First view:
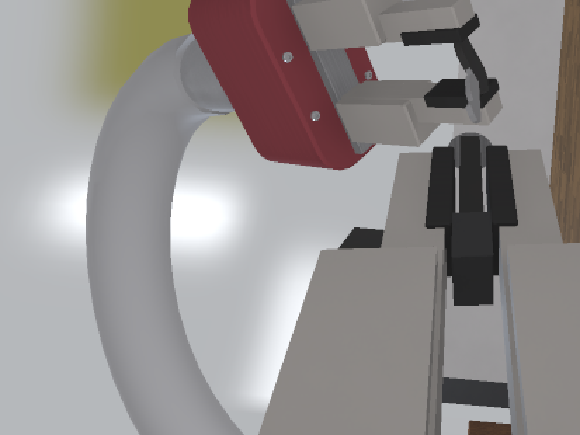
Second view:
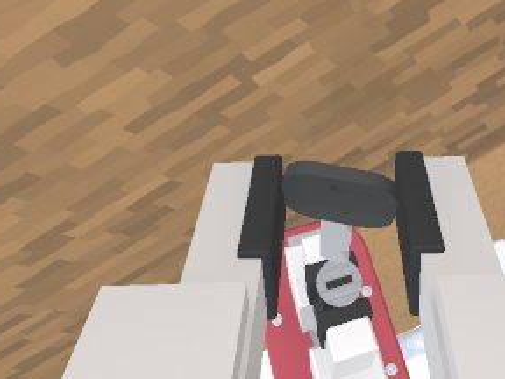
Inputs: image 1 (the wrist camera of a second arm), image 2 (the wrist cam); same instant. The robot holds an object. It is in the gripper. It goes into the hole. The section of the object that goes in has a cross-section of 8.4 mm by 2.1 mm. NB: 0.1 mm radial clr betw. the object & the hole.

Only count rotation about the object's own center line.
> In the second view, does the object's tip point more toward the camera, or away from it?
Away
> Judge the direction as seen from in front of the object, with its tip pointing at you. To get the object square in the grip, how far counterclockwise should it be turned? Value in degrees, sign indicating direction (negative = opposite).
-12
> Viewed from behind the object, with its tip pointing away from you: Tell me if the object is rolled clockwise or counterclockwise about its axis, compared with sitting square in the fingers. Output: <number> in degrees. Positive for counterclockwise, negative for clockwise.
-12
